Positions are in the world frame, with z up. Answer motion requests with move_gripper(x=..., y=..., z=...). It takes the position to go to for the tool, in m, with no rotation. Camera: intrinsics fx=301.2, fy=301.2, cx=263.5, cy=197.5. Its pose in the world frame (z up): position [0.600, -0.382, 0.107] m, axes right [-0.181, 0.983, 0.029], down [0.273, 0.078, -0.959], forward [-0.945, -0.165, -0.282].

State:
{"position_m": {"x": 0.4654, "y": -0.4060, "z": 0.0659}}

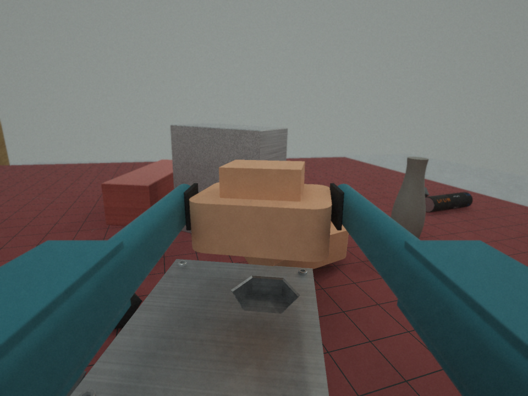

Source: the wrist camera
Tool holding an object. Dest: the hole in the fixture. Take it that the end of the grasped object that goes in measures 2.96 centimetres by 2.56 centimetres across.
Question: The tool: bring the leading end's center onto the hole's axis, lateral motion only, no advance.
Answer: move_gripper(x=0.4721, y=-0.4041, z=0.0659)
